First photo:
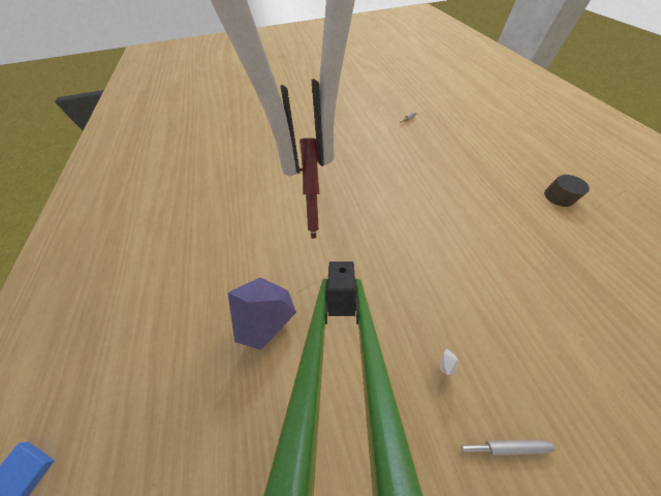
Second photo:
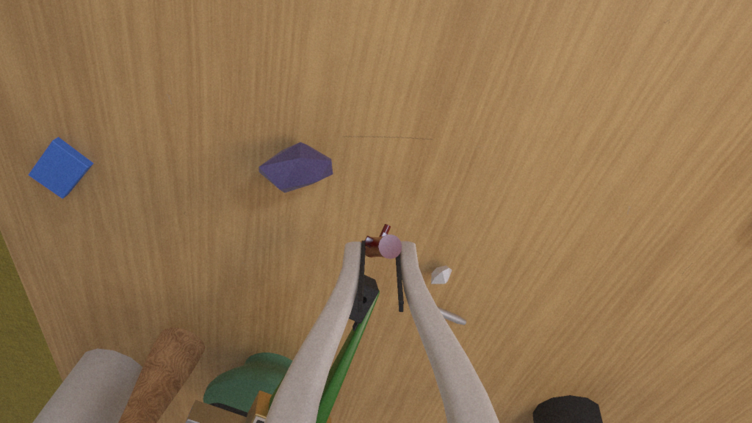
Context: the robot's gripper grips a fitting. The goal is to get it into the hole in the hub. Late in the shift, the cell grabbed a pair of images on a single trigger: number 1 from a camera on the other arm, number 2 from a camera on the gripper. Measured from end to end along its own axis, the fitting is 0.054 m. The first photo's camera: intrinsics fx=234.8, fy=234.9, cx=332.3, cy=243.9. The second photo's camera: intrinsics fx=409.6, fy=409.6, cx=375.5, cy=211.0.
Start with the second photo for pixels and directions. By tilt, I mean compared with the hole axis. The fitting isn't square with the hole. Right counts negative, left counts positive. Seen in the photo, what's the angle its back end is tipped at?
-12°
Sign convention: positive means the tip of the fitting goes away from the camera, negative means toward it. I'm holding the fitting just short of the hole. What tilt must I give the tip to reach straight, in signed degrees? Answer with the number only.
-16
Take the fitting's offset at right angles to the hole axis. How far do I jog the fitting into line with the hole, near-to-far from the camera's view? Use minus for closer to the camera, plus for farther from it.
+31.0 mm
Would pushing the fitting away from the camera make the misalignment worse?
No
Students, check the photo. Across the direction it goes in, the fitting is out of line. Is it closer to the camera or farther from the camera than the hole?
Closer
